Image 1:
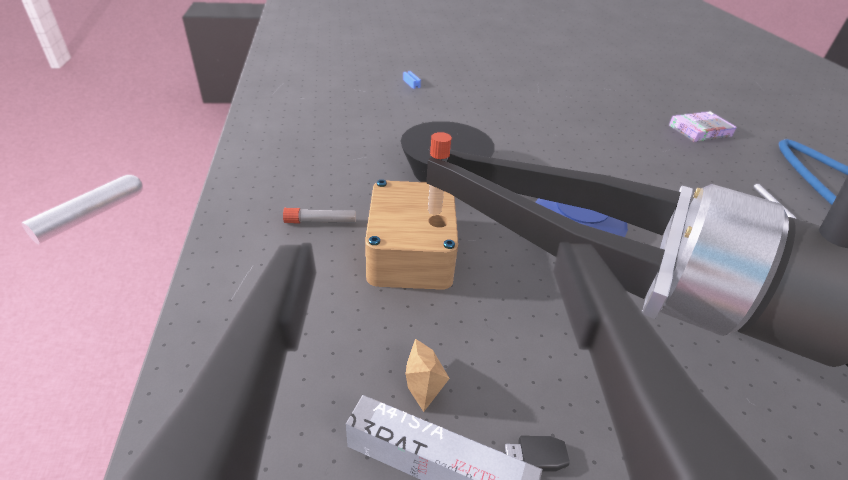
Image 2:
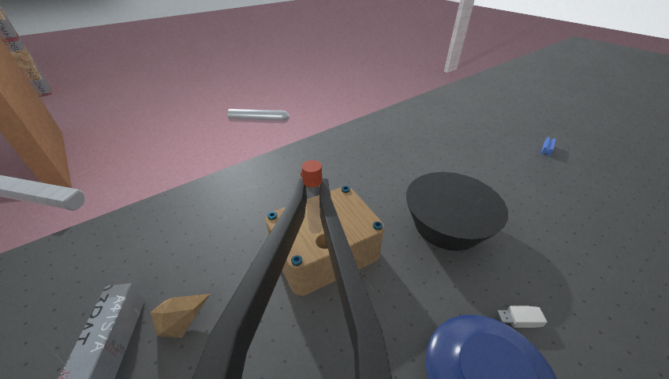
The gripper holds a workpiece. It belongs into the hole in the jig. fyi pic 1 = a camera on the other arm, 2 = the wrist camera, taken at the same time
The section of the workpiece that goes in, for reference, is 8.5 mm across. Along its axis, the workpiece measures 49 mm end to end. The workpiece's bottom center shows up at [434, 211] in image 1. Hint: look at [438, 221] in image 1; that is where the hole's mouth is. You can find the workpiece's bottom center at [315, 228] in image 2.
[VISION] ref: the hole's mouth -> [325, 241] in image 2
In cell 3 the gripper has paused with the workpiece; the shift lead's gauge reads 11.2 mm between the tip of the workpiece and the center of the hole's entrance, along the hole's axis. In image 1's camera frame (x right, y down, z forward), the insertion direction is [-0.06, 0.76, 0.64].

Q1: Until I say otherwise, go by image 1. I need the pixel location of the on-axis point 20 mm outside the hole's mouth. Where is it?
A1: [441, 194]

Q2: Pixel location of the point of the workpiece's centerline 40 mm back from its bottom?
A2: [440, 151]

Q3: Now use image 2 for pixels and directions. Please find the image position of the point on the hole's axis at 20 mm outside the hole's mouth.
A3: [324, 219]

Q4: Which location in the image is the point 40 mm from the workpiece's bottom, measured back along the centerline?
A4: [312, 178]

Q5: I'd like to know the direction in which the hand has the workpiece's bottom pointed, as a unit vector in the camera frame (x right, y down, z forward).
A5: [0.00, 0.76, 0.65]

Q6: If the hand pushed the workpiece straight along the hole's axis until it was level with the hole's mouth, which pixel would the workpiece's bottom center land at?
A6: [316, 240]

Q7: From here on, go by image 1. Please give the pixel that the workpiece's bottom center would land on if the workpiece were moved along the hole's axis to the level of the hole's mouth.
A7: [433, 225]

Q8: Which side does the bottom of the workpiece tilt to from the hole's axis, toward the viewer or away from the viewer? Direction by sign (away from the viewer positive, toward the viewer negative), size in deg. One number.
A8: 0

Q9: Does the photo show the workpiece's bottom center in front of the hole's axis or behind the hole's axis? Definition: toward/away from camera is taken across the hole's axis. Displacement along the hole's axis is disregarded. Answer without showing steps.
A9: in front

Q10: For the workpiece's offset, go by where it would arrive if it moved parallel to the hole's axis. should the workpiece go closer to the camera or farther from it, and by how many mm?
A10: farther from the camera, 5.1 mm

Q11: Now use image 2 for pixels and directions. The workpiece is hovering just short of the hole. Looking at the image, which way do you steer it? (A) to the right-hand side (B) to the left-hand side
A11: A
